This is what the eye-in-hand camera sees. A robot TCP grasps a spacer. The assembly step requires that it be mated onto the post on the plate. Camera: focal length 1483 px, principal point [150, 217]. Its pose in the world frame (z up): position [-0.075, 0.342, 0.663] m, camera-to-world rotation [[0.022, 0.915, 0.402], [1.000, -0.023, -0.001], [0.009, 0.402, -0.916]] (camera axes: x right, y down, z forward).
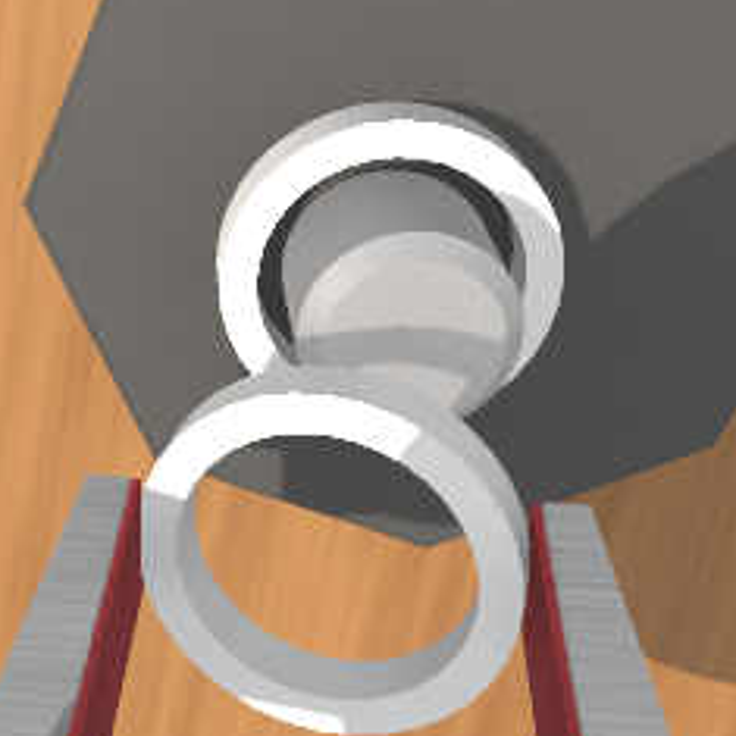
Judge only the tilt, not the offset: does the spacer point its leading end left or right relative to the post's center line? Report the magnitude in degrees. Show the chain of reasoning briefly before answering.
Leading end at [336, 535]
10 mm back along its center line: [310, 601]
If it were straight, that would be at [351, 609]
The difference has a component of 37.3 px left
At about 12.36 px/mm, that's 37.3 / 12.36 = 3.0 mm
Its rear end leans asin(3.0 / 10) = 17° that way, so its leading end points right
Answer: Right, 17 deg

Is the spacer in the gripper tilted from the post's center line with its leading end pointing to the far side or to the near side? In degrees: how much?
Far side, 8 deg

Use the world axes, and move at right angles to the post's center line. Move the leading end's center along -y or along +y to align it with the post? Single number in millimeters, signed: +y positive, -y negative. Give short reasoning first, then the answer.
Move right ≈ 10.9 mm, along [-0.26, 0.97, 0.00]
Move to the far side ≈ -11.8 mm, along [0.97, 0.26, 0.00]
y: 10.9 × 0.97 + -11.8 × 0.26 = 7.5 mm
Answer: 7.5

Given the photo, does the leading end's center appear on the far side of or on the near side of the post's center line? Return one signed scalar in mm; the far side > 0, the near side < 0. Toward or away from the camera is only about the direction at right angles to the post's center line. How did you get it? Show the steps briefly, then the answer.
Leading end at [336, 535], post at [414, 346]
Gap along the axis ≈ 7.7 mm
Pushed straight on, it lands at [325, 485]
Its miss has a component of 112.8 px to the far side
Scale that way ≈ 9.52 px/mm
Offset = 112.8 / 9.52 = 11.8 mm
Answer: 11.8

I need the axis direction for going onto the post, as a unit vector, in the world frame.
[0.00, 0.00, -1.00]

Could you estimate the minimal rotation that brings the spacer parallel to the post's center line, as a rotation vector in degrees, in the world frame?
[-19, 3, 0]

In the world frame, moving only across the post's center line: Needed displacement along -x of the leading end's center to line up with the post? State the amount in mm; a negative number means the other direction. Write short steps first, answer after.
Move right ≈ 10.9 mm, along [-0.26, 0.97, 0.00]
Move to the far side ≈ -11.8 mm, along [0.97, 0.26, 0.00]
x: 10.9 × -0.26 + -11.8 × 0.97 = -14.3 mm
Answer: 14.3

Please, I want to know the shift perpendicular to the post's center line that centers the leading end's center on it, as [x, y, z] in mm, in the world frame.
[-14.3, 7.4, 0.0]

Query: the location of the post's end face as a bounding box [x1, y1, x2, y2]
[321, 262, 506, 425]

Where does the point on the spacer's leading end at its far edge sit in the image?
[374, 694]

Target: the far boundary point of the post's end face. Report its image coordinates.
[433, 422]

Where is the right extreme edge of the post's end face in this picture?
[505, 322]
